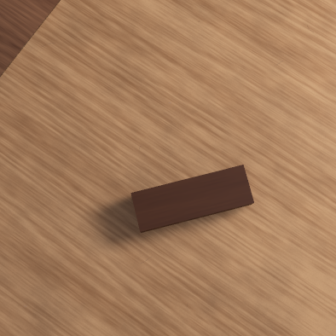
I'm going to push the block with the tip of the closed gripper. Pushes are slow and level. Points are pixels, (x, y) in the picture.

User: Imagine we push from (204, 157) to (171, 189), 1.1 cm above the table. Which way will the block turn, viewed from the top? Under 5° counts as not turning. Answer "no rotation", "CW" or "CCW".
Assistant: CCW
